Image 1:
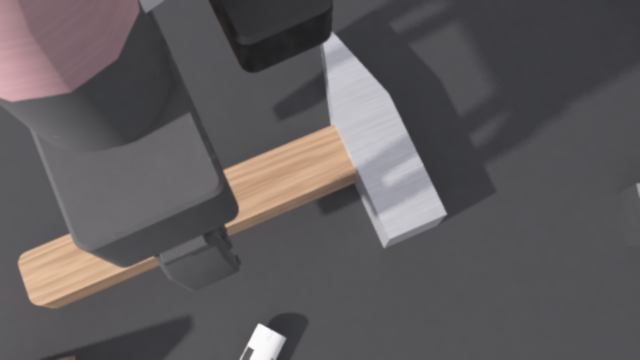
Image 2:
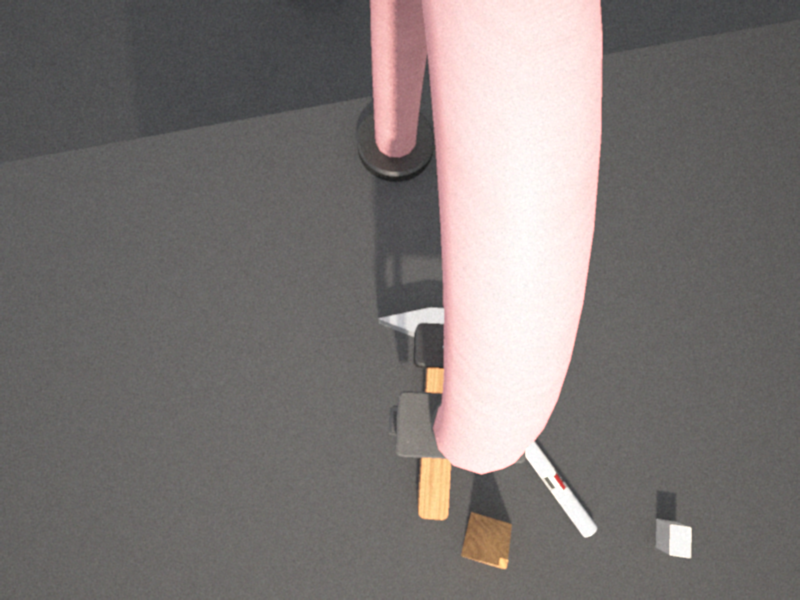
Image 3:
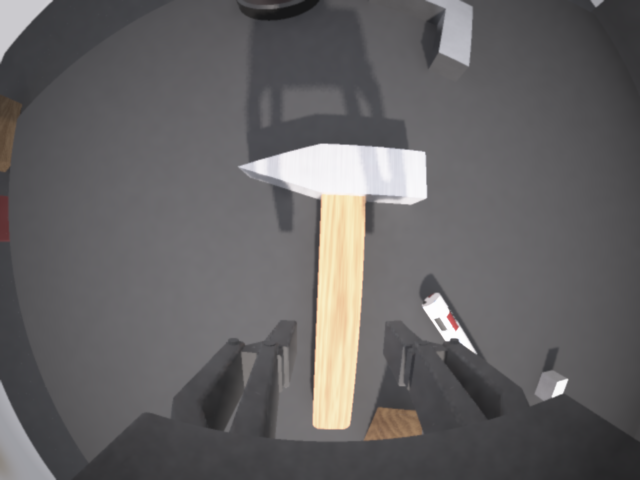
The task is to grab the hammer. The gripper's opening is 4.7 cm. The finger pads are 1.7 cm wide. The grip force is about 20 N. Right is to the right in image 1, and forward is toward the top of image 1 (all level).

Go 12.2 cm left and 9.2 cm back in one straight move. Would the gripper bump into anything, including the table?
Yes.
